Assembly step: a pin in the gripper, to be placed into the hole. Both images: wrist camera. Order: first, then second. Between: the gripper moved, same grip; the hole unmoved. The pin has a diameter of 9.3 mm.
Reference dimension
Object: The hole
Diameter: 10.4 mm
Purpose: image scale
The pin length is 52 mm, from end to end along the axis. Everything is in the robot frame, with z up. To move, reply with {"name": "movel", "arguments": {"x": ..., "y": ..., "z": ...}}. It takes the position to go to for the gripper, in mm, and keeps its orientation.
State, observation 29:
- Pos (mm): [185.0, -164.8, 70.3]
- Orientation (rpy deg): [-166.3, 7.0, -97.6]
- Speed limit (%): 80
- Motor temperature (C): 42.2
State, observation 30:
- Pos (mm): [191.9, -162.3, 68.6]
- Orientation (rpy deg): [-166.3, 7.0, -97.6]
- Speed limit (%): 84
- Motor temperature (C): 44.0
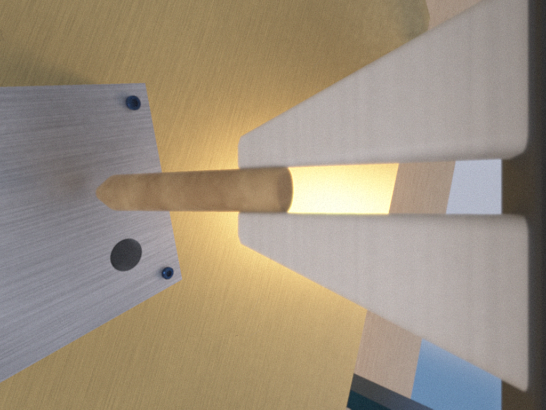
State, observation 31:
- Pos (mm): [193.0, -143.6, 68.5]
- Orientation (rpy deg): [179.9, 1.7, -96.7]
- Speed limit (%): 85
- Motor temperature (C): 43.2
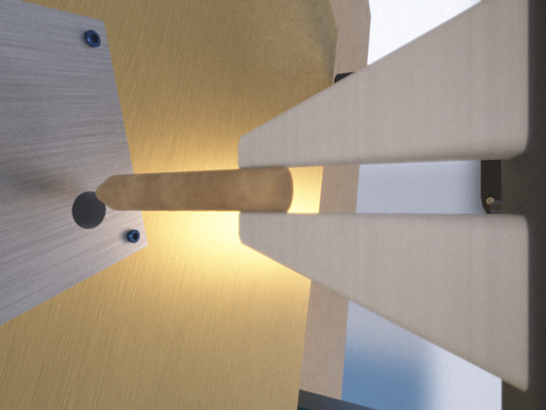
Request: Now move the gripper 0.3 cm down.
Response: {"name": "movel", "arguments": {"x": 193.0, "y": -143.6, "z": 65.5}}

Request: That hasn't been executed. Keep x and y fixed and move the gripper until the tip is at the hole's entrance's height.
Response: {"name": "movel", "arguments": {"x": 193.0, "y": -143.6, "z": 63.5}}
